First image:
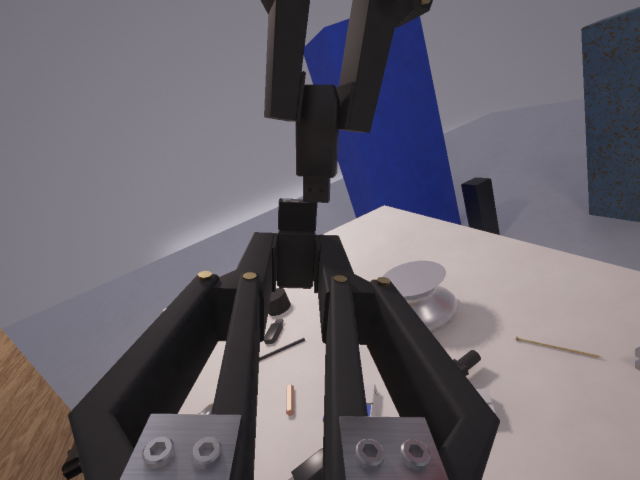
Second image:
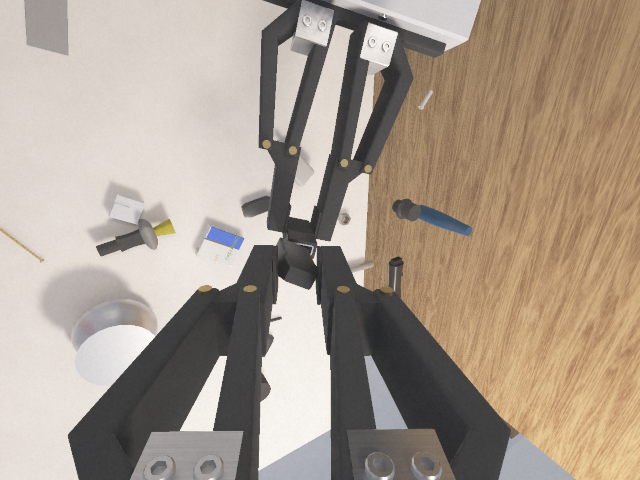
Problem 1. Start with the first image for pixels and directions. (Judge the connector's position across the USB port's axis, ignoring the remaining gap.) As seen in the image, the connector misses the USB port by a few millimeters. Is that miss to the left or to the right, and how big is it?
To the right, 8.6 mm
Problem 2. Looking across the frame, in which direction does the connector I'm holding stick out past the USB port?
To the right.
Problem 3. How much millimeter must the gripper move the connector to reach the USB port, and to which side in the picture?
8.6 mm to the left
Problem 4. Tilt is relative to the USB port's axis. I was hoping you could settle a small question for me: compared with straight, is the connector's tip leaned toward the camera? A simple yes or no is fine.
No
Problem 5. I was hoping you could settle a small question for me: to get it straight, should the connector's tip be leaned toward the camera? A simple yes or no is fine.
Yes
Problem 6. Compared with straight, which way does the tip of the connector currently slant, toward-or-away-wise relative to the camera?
Away from the camera
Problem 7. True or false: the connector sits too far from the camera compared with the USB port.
False
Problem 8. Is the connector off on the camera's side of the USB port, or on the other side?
the camera's side
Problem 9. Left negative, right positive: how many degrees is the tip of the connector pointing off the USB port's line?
2°
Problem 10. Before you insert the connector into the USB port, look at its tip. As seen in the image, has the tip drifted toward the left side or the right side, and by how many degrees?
The right side, 2 degrees
